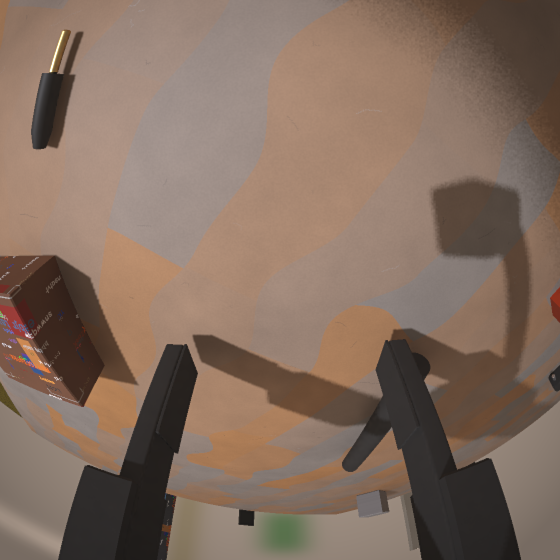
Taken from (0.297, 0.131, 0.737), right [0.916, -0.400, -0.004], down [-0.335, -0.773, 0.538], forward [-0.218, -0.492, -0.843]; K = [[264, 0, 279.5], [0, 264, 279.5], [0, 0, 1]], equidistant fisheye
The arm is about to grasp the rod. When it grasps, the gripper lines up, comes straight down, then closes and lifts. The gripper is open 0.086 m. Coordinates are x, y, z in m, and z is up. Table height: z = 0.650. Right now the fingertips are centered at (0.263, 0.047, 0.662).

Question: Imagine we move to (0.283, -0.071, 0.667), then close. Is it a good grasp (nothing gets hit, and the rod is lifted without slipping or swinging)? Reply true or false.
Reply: false
